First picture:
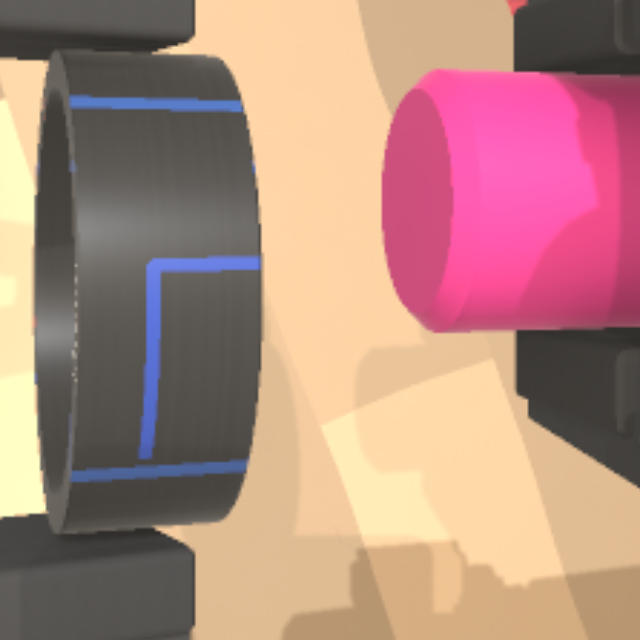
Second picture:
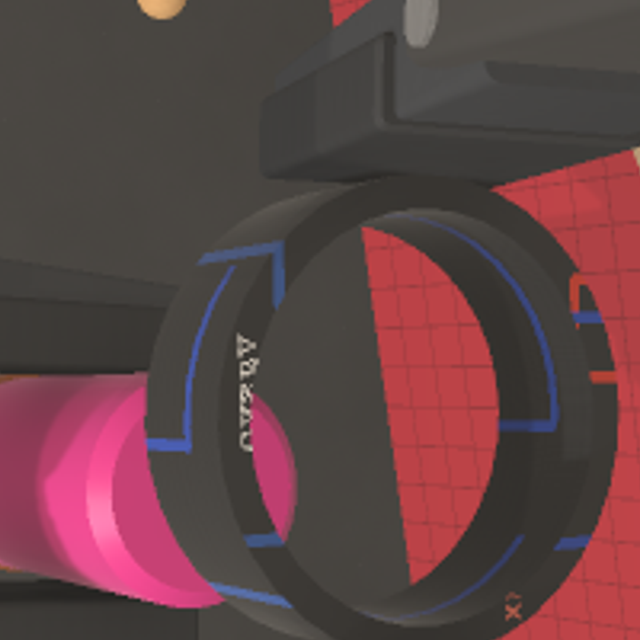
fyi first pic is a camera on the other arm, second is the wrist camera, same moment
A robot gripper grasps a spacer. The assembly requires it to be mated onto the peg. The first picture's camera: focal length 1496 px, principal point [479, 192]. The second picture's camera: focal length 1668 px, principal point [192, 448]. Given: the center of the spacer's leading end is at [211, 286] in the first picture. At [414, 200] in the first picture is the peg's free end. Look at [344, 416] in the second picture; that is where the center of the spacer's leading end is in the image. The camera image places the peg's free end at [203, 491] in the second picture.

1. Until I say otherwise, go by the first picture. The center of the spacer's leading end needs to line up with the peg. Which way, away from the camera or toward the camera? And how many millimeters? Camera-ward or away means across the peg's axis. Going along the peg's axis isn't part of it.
toward, 6 mm
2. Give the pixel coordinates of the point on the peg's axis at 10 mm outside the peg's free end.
[310, 200]
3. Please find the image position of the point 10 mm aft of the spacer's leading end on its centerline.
[101, 288]
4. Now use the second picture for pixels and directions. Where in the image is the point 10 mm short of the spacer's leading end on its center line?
[404, 417]
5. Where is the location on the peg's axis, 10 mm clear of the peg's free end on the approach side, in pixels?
[250, 495]
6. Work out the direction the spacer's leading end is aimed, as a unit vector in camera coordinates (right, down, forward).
[-0.46, -0.03, 0.89]
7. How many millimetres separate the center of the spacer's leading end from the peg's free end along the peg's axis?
18 mm
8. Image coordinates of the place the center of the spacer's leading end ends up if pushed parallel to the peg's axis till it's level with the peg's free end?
[252, 415]
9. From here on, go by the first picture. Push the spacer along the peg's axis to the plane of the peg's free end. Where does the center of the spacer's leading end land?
[396, 283]
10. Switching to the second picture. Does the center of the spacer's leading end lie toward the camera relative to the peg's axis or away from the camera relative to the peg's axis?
away
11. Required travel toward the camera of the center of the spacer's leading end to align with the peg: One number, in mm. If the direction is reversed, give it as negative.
+5
